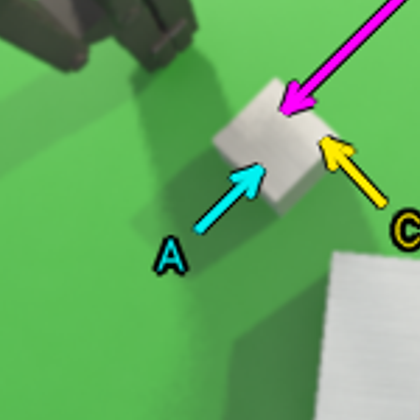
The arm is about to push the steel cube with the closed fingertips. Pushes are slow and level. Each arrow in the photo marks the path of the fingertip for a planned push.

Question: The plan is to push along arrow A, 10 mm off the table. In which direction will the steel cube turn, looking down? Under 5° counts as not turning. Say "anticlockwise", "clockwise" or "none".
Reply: none
